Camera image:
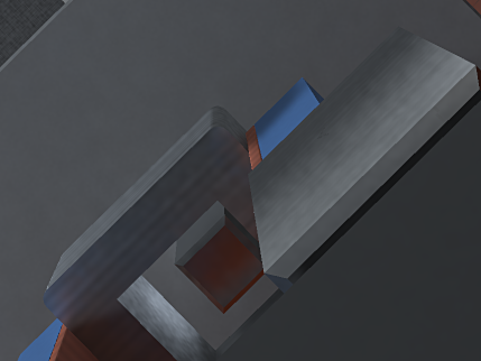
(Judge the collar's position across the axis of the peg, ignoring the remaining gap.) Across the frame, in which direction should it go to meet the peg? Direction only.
right
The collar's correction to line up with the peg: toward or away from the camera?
Away
